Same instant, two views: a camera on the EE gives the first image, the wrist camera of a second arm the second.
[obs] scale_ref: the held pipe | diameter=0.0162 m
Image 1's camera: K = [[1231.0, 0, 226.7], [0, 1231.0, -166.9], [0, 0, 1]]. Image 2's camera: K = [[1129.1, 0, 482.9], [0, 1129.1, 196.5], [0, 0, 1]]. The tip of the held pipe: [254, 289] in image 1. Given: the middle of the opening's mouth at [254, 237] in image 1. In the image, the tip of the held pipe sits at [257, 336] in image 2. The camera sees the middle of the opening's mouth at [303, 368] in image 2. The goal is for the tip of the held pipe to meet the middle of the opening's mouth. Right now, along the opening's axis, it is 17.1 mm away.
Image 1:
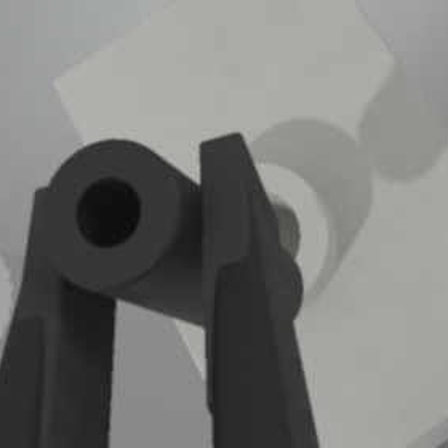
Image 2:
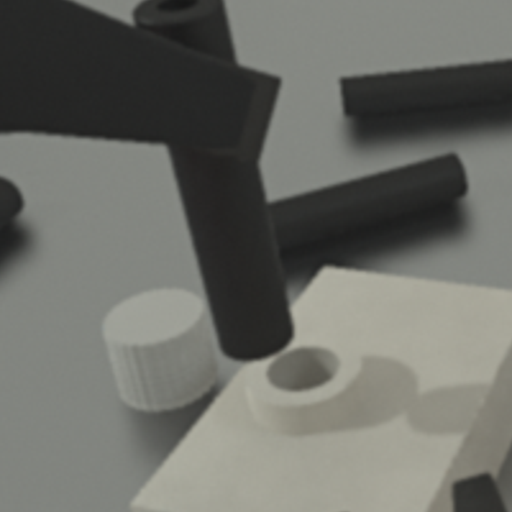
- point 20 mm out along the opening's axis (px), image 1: [225, 213]
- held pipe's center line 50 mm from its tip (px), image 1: [172, 246]
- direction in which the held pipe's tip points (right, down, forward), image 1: [0.23, 0.43, 0.87]
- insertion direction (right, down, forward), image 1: [0.27, 0.47, 0.84]
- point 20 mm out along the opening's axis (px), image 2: [290, 295]
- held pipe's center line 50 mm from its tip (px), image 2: [208, 132]
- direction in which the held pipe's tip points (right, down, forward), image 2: [0.08, 0.84, 0.53]
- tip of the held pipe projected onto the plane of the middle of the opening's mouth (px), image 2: [269, 400]
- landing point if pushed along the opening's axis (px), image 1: [279, 305]

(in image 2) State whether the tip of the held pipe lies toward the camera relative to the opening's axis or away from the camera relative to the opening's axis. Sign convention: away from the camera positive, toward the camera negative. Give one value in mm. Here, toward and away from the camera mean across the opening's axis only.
-9.0

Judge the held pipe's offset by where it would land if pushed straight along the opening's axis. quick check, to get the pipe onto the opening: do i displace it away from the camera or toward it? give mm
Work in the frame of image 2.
away from the camera, 9.0 mm

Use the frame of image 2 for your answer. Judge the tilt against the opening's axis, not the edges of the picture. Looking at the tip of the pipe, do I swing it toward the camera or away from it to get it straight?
Toward

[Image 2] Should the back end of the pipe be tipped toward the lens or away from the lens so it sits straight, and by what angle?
Away from the lens, 3°

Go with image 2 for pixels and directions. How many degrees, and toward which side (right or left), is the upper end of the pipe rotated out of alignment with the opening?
2° to the left

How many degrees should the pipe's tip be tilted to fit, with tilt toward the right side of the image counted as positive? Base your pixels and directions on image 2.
-2°

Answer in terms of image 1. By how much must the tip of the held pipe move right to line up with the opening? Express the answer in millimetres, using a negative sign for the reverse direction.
-4.2

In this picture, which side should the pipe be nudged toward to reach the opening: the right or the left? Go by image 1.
It should be nudged toward the left.
